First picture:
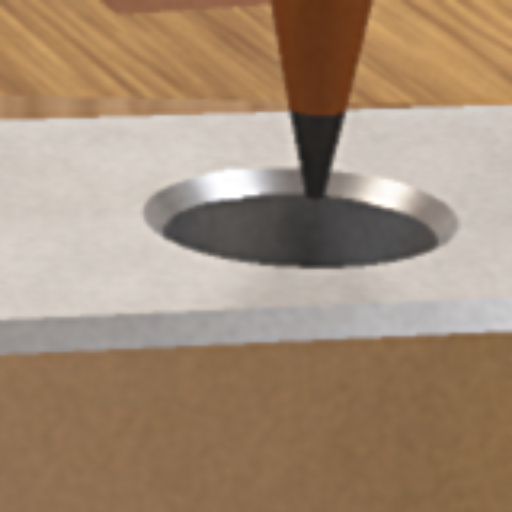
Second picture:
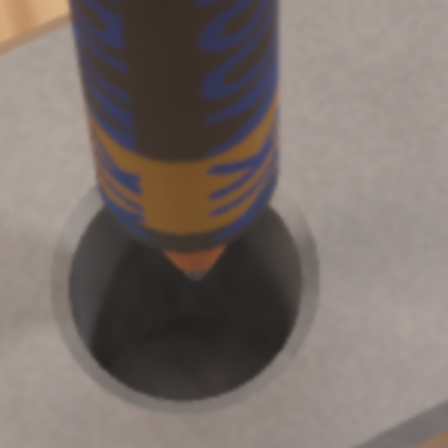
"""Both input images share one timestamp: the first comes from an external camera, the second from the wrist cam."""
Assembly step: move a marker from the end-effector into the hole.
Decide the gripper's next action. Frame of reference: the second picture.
It's lined up and straight, so push it straight in.
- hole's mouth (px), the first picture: (301, 216)
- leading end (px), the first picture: (314, 196)
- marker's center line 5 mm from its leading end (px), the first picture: (317, 118)
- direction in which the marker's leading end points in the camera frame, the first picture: [-0.06, 0.90, 0.44]
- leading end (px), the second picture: (196, 272)
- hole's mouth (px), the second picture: (185, 278)
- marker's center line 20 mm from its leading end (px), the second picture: (188, 178)
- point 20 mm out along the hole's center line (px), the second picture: (176, 187)
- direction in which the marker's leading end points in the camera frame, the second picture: [-0.01, 0.53, 0.85]
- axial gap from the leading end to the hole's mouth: 1.4 mm
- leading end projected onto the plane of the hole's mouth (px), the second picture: (196, 278)
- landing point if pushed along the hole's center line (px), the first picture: (314, 218)
